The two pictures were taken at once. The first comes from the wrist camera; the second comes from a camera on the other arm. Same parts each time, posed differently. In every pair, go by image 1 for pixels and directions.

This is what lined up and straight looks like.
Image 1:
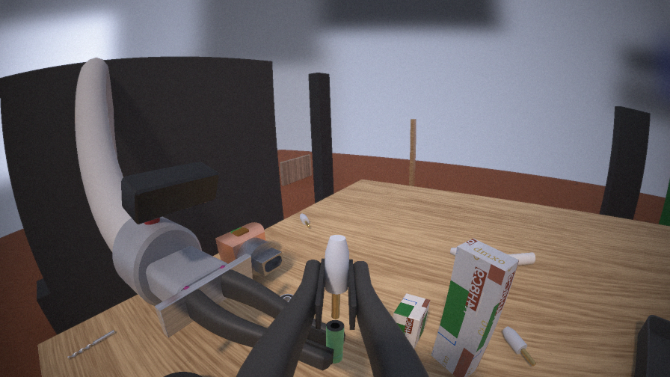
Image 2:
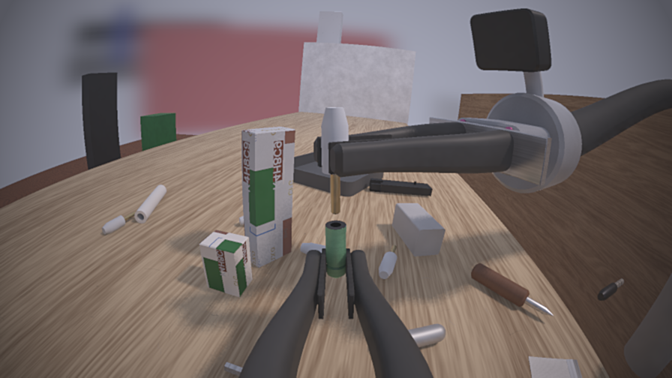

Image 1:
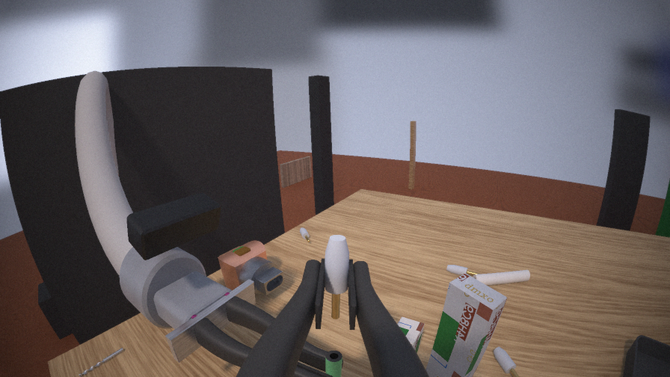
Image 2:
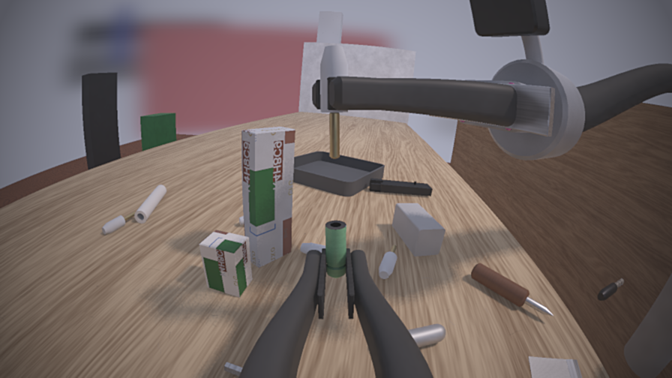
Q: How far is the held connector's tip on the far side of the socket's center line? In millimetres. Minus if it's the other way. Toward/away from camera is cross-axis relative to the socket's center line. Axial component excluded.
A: 0
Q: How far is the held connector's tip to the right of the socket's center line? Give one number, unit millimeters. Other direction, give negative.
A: 0
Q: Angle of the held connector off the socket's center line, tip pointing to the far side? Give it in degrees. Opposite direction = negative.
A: 0.0
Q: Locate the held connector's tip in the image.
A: x=335, y=317

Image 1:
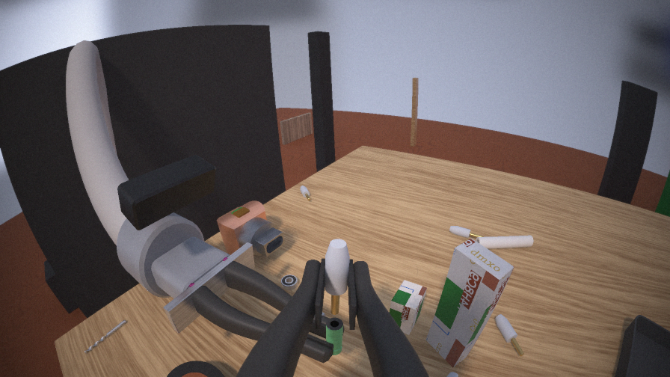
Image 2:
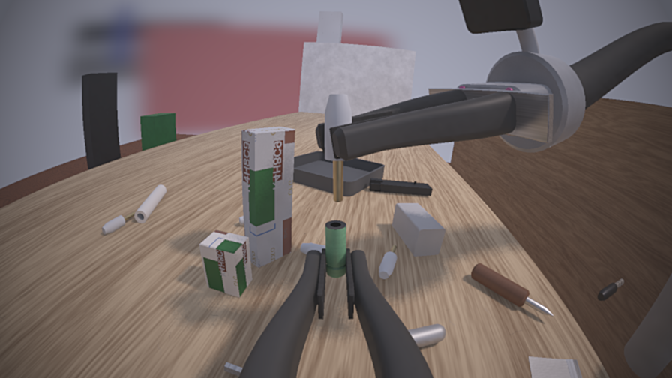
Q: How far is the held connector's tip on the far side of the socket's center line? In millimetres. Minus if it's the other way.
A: -1
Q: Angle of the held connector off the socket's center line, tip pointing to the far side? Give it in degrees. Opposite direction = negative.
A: +1.0
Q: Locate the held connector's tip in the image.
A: x=334, y=312

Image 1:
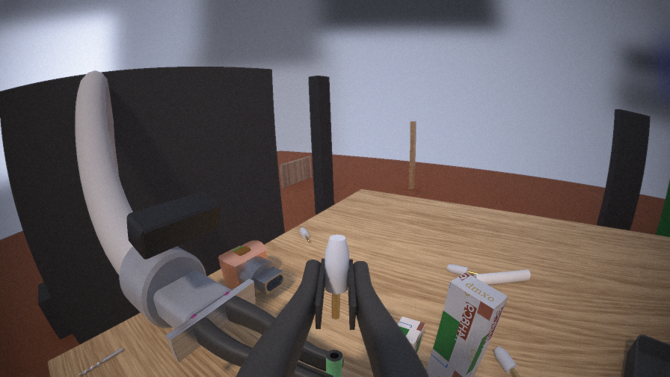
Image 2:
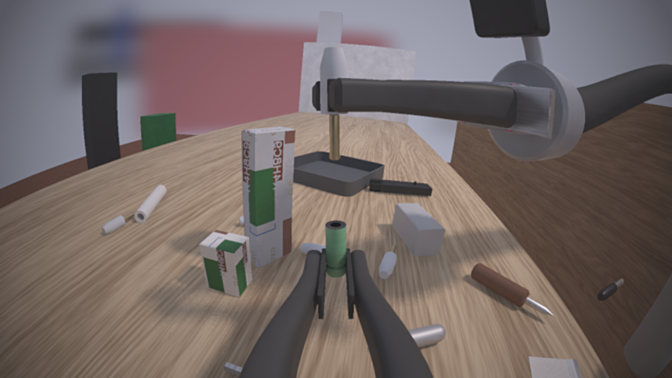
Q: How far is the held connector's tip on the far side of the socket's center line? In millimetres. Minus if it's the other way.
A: 0
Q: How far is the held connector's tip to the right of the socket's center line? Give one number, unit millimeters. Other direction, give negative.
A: 0
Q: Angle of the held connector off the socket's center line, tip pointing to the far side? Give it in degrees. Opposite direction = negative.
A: -0.2
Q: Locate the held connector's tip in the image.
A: x=335, y=317
